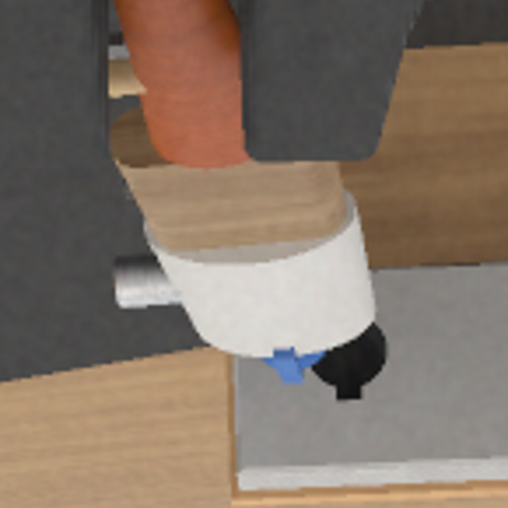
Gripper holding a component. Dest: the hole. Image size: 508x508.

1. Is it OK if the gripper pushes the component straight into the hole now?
Not yet. Tilt the component's rear end 6 degrees right, pivoting on its tip. Move the component 6.7 mm right and 1.1 mm to the far side. Then guide it straight in.

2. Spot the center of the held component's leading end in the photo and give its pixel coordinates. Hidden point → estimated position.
[292, 336]

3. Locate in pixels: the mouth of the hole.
[346, 350]

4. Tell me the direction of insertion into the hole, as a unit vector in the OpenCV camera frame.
[0.07, 0.23, 0.97]

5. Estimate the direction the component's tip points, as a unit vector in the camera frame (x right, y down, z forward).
[0.18, 0.23, 0.95]

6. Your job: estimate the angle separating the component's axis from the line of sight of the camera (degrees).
20

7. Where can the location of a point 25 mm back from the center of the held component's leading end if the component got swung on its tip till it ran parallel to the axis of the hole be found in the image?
[290, 258]

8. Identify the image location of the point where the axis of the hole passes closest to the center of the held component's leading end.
[349, 328]

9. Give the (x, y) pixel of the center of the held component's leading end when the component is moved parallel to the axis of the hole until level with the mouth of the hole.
[292, 357]
